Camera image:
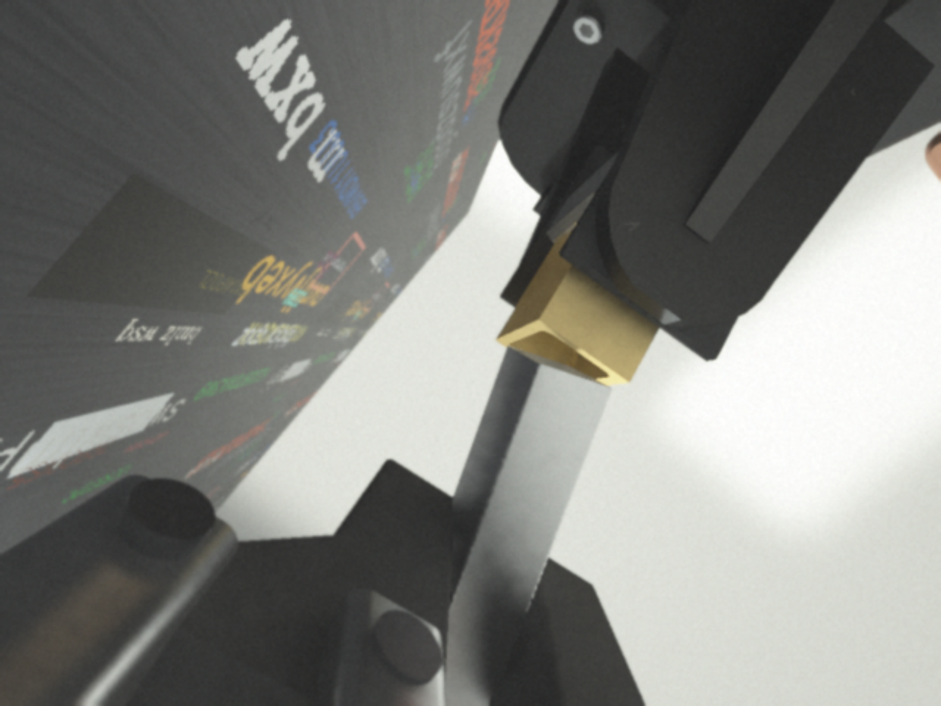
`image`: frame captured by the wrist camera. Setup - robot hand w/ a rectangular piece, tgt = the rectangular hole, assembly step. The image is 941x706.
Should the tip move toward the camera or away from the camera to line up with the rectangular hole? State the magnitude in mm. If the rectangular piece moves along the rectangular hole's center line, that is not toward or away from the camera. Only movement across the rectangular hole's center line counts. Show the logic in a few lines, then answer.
Tip at [555, 364], rectangular hole at [555, 359]
Gap along the axis ≈ 3.5 mm
Pushed straight in, it lands at [573, 334]
Its miss has a component of 30.9 px toward the camera
Scale that way ≈ 2.96 px/mm
Offset = 30.9 / 2.96 = 10.4 mm
Answer: away, 10.4 mm
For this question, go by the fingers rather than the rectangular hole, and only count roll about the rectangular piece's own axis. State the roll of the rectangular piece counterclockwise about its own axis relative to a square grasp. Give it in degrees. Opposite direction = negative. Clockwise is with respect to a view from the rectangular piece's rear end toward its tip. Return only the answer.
-4
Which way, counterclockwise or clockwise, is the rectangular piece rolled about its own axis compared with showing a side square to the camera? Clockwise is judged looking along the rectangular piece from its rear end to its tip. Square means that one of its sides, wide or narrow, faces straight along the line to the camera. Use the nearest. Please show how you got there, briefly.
Across its tip, its midline runs from [520, 352] to [589, 376]
Square to the camera, that would run from [519, 351] to [592, 378]
So it's rolled about 20° clockwise
Answer: clockwise
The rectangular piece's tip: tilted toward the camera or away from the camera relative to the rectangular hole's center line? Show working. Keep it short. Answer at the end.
If it were straight, the rectangular piece would be seen about 74° from end-on
It's seen about 93° from end-on
Its rear end leans 93 - 74 = 19° away from the camera, so its tip points toward the camera
Answer: toward
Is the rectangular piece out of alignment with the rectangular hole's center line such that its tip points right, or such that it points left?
left
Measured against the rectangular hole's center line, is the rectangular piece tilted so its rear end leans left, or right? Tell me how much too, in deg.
right, 10°
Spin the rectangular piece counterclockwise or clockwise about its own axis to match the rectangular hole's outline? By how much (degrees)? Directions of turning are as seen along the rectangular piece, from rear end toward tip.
counterclockwise, 2°
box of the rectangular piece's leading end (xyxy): [506, 344, 614, 389]
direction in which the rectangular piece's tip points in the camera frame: [0.33, -0.94, -0.08]
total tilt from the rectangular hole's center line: 21°
